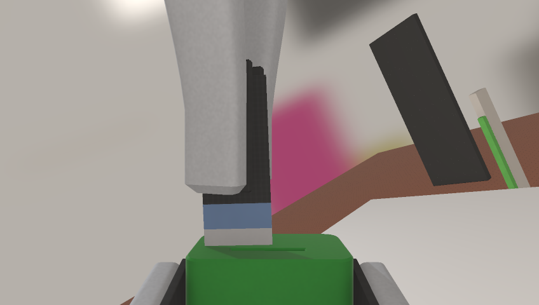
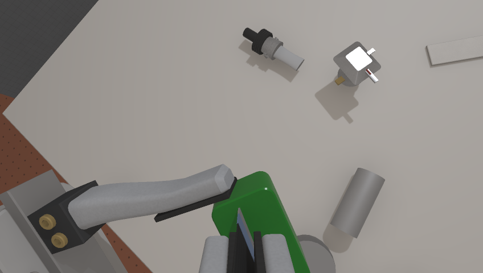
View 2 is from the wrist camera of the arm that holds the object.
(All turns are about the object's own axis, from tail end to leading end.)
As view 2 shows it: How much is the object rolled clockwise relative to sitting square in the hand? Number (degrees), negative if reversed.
-19
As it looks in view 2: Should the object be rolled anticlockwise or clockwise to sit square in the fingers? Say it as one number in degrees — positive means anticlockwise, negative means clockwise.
-19
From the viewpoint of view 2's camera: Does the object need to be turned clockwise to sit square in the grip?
yes
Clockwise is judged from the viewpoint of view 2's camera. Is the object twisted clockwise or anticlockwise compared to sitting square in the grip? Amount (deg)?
anticlockwise, 19 degrees
